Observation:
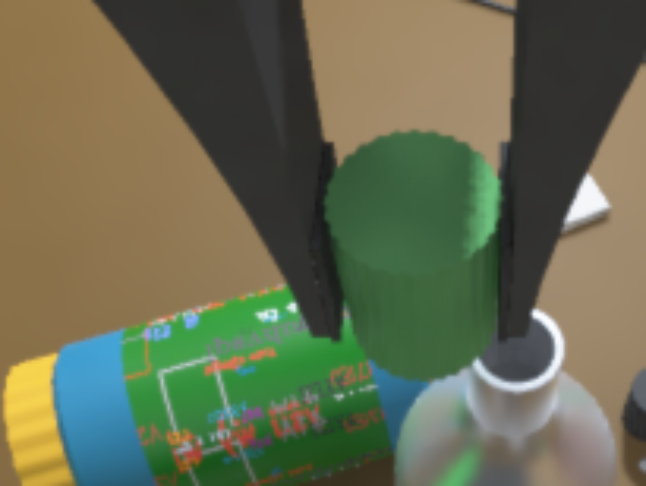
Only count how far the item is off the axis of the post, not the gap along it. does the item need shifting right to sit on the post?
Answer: yes

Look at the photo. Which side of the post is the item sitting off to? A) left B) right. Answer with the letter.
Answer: A
